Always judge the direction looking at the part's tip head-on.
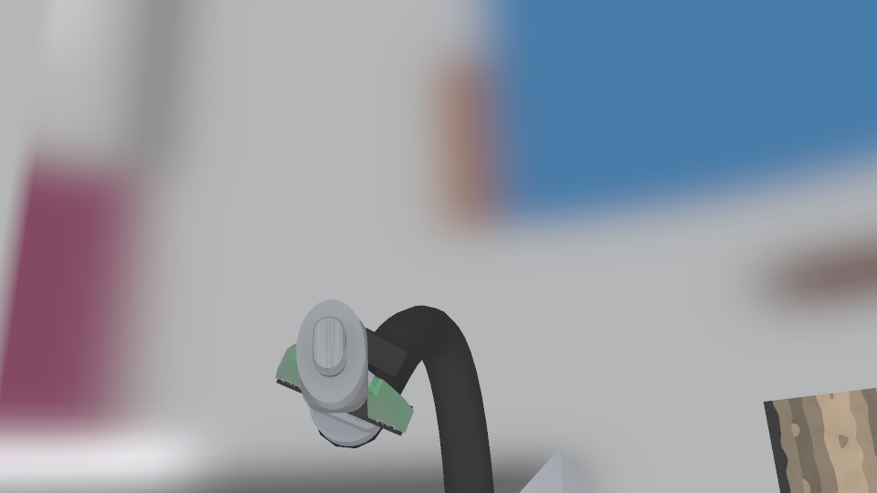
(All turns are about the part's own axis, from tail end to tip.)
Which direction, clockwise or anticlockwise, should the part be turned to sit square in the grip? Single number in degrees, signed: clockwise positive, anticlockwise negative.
24.6
